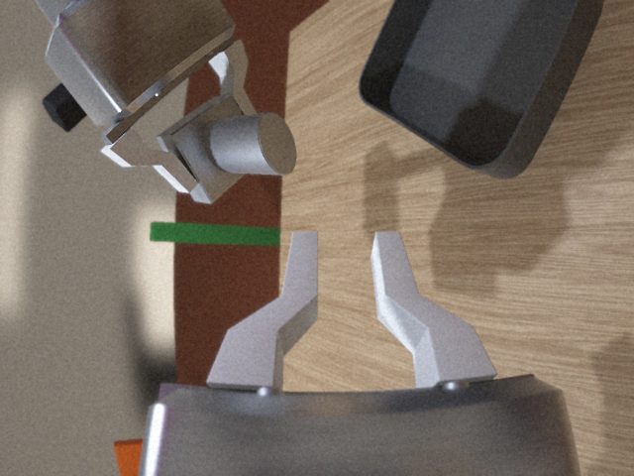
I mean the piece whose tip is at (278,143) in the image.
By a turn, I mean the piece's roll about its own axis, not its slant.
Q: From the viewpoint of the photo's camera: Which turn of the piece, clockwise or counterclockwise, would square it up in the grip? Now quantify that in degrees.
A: counterclockwise, 7.5°
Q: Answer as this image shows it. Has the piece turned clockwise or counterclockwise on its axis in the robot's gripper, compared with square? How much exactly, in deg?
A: clockwise, 7.5°
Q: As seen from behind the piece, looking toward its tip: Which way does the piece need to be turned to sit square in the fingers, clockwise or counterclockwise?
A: clockwise
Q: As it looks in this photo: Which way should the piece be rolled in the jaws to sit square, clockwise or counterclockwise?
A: counterclockwise
